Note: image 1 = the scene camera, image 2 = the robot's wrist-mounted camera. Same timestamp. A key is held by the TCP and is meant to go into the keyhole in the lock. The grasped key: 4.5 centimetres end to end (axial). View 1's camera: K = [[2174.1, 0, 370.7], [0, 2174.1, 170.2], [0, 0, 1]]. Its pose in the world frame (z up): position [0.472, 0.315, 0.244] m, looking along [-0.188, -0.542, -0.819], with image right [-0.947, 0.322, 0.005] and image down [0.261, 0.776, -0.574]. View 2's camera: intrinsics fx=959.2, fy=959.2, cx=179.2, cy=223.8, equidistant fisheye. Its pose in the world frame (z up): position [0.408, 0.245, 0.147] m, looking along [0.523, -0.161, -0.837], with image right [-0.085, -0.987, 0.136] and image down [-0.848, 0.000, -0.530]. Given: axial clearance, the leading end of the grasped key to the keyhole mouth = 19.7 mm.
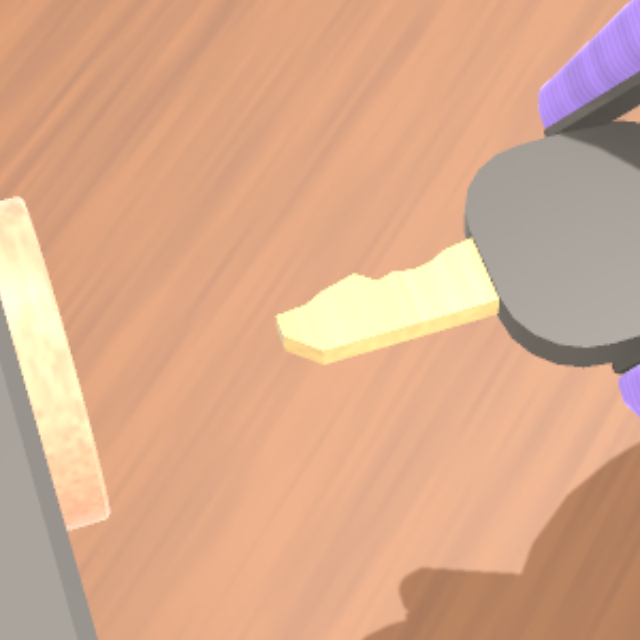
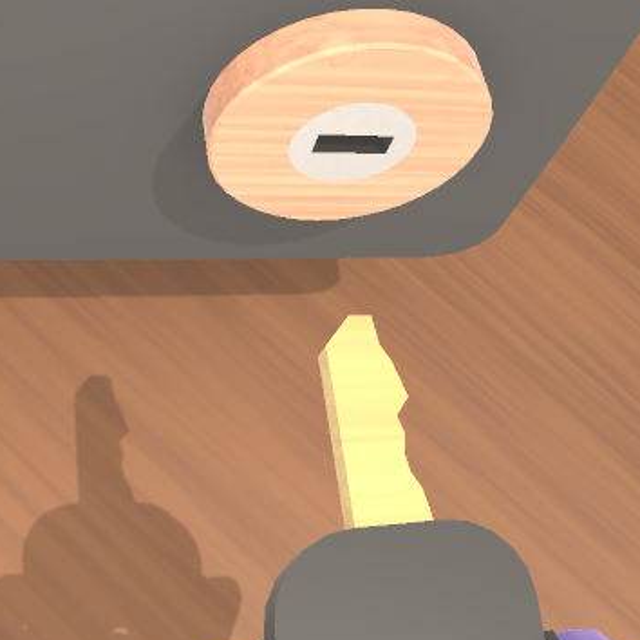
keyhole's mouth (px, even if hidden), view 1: x=65, y=356
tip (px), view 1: x=280, y=333
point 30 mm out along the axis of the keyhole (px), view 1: x=374, y=267
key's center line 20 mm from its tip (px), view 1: x=480, y=275
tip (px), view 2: x=355, y=321
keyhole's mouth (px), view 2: x=352, y=144
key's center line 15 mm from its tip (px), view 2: x=382, y=471
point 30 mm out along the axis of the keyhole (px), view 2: x=409, y=413
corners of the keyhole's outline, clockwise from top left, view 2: x=318, y=134, x=394, y=136, x=385, y=153, x=311, y=152
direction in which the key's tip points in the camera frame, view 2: [-0.09, -0.85, 0.52]
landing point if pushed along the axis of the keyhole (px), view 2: x=322, y=154
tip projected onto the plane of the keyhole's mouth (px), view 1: x=75, y=392

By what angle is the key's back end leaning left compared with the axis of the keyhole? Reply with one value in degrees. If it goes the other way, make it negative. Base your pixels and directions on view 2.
0

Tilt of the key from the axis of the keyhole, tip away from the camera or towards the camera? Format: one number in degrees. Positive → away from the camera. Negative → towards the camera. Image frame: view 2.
0

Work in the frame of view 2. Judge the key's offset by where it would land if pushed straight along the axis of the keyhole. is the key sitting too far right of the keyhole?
no

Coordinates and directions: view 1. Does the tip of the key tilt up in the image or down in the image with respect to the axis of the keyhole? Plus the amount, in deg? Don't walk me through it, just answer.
0°
